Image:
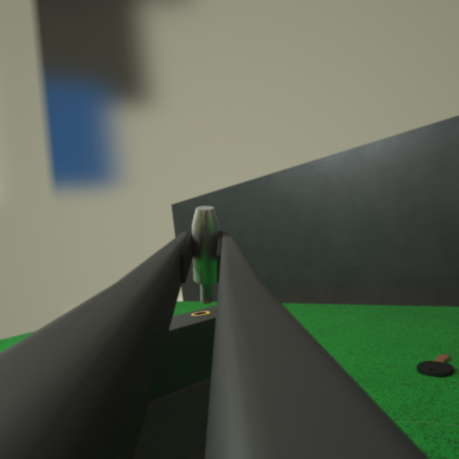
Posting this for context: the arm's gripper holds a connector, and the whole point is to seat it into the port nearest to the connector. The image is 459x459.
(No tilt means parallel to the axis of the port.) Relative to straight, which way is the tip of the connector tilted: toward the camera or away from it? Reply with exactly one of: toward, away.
away
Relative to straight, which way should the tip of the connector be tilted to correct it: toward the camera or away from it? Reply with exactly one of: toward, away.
toward
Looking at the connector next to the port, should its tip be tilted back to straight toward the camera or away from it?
Its tip should be tilted back toward the camera.
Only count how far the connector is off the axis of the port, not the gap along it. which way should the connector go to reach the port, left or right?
left
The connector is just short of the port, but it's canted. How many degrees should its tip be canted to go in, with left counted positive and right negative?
-5°
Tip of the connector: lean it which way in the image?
Right
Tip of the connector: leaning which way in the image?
Left
